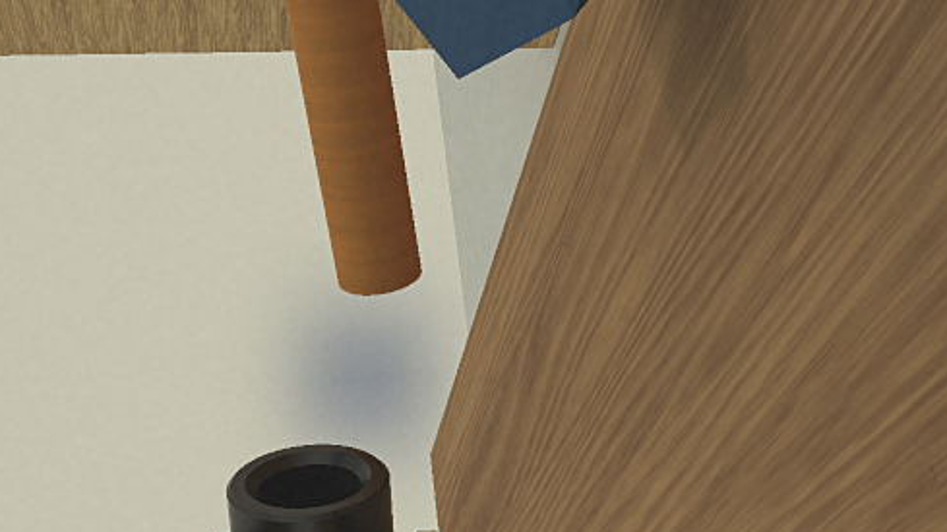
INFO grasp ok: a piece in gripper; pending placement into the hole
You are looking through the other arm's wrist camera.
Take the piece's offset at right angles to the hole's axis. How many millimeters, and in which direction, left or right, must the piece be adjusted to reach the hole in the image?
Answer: 8.4 mm, left

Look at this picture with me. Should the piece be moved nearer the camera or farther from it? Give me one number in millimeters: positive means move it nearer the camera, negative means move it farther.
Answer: +30.0 mm

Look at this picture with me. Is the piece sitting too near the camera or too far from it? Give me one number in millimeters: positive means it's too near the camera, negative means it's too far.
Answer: -30.0 mm

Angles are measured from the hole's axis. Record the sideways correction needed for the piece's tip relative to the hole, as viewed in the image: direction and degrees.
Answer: Left, 5.6°

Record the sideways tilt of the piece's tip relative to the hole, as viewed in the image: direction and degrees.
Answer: Right, 5.6°

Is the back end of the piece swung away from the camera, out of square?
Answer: No

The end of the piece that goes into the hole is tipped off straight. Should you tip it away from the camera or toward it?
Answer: toward

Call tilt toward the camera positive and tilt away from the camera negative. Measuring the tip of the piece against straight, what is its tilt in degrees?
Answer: -5.3°
